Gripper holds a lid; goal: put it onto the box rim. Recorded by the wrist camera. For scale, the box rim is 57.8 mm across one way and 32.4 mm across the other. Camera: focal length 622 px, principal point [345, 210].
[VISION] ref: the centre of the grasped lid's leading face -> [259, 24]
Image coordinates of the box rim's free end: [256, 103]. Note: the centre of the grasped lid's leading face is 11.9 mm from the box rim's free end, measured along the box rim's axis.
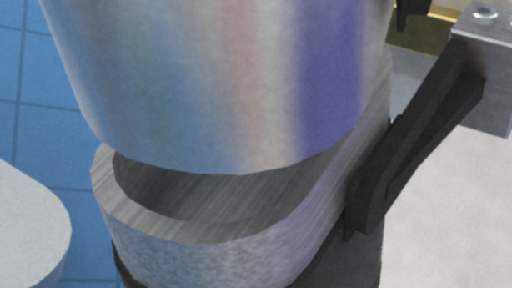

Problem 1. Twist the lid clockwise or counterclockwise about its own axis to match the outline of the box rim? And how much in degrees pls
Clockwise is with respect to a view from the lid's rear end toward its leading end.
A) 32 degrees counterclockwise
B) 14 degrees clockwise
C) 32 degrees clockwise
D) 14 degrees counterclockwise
B

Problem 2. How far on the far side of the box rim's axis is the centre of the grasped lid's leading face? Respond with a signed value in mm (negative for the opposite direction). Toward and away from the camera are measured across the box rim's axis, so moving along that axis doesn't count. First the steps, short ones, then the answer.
Leading end at [259, 24], box rim at [256, 103]
Gap along the axis ≈ 11.9 mm
Pushed straight on, it lands at [265, 90]
Its miss has a component of 12.3 px away from the camera
Scale that way ≈ 3.93 px/mm
Offset = 12.3 / 3.93 = 3.1 mm
=> 3.1

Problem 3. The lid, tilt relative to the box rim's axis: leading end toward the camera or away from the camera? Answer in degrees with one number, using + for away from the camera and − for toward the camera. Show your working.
If it were straight, the lid would be seen about 59° from end-on
It's seen about 59° from end-on
Its rear end leans 59 - 59 = 0°
=> 0
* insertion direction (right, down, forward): [-0.01, 0.67, 0.74]
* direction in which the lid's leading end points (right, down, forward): [-0.01, 0.67, 0.74]
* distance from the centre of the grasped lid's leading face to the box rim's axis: 3.5 mm
